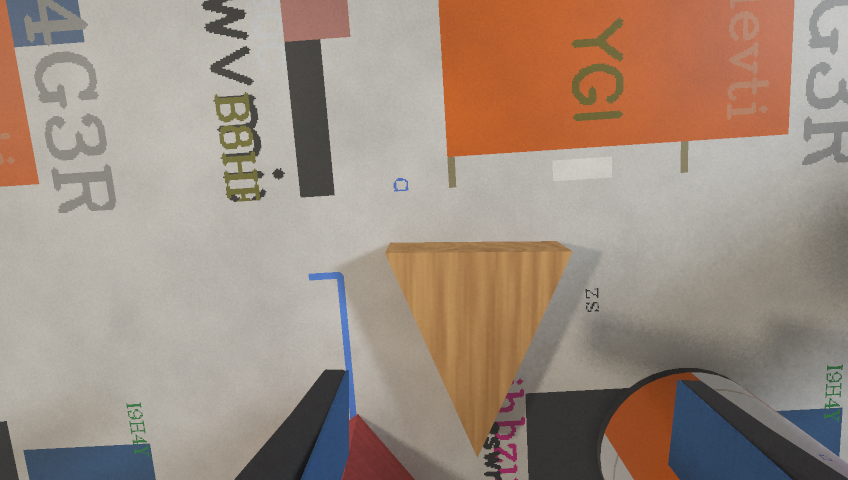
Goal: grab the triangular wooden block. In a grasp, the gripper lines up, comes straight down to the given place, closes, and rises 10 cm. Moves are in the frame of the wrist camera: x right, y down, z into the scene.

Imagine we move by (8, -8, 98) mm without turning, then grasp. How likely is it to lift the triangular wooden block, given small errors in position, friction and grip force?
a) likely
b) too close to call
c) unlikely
b

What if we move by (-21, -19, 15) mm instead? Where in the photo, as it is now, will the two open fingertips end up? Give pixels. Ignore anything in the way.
(268, 309) and (550, 317)

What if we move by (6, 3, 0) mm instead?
(376, 428) and (699, 438)
